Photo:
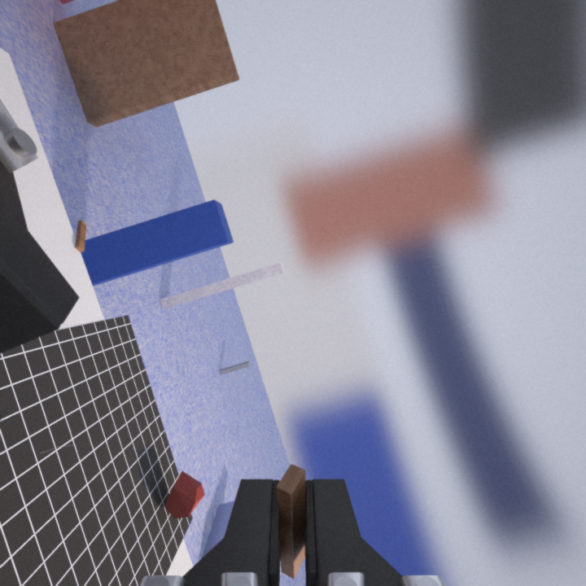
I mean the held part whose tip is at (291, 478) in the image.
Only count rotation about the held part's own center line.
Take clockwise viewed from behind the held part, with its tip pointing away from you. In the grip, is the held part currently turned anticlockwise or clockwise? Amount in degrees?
28° anticlockwise
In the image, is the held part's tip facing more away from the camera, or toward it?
toward
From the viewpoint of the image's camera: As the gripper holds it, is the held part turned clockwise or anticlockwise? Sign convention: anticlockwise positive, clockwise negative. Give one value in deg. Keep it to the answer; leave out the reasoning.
-28
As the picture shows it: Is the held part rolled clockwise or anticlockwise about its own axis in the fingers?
clockwise
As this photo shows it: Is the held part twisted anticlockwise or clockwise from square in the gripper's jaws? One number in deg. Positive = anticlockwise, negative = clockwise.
-28
